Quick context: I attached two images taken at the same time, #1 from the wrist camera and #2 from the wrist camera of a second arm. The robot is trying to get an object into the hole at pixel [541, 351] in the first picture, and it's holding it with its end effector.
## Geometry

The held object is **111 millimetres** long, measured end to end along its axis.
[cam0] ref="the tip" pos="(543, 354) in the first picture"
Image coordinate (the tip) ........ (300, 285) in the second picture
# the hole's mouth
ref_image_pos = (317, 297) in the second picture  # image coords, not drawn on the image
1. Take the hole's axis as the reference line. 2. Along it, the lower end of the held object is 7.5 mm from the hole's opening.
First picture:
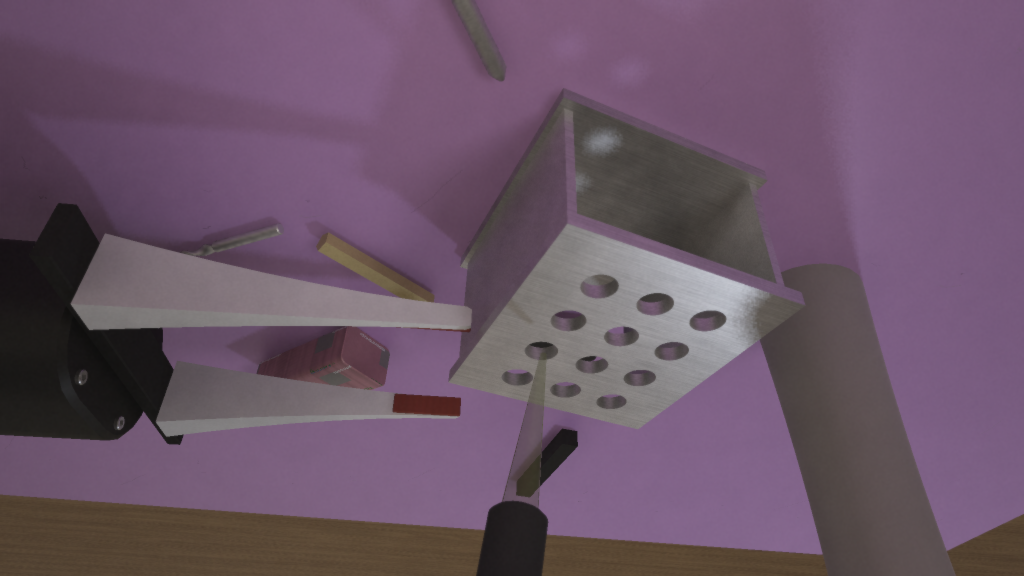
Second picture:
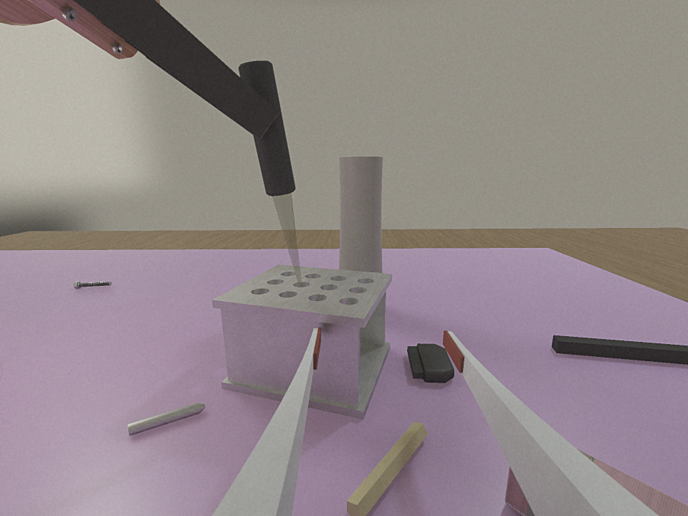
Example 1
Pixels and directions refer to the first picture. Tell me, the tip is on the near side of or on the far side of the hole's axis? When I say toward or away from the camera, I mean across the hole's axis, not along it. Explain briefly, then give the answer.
The first picture: tip at (543, 354), hole at (541, 351)
The second picture: tip at (300, 285), hole at (317, 297)
Let g be the gap along the axis, d the offset away from the first picture's camera, and s the offset to the right in the first picture
s ≈ 0.7 mm
In the first picture it looks 1.1 mm out along the axis: 0.84 g + 0.54 d = 1.1
In the second picture it looks -9.5 mm across the axis (right is positive): 1.0 d - 0.06 s = -9.5
Solving: g = 7.4 mm, d = -9.5 mm
Answer: Near side
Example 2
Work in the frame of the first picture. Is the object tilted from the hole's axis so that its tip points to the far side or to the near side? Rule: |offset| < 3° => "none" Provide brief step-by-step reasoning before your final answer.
If it were straight, the object would be seen about 57° from end-on
It's seen about 49° from end-on
Its back end leans 57 - 49 = 8° to the near side, so its tip points to the far side
Answer: Far side
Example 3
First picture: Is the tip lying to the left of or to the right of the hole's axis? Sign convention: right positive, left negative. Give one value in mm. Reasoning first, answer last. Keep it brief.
Tip at (543, 354), hole at (541, 351)
Gap along the axis ≈ 7.5 mm
Pushed straight in, it lands at (543, 334)
Its miss has a component of 2.1 px right
Scale that way ≈ 3.14 px/mm
Offset = 2.1 / 3.14 = 0.7 mm
Answer: 0.7
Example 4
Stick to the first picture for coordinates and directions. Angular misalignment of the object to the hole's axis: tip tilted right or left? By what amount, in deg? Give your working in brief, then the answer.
Tip at (543, 354)
50 mm back along its center line: (520, 503)
If it were straight, that would be at (543, 517)
The difference has a component of 22.8 px left
At about 3.91 px/mm, that's 22.8 / 3.91 = 5.8 mm
Its back end leans asin(5.8 / 50) = 7° that way, so its tip points right
Answer: 7° right
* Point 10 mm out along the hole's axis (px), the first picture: (541, 377)
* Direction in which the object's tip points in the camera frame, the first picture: [0.15, -0.68, 0.72]
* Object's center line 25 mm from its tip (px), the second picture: (291, 244)
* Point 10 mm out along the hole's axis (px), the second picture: (317, 281)
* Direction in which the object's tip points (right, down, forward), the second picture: [0.13, 0.92, 0.38]
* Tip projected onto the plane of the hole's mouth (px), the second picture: (300, 298)
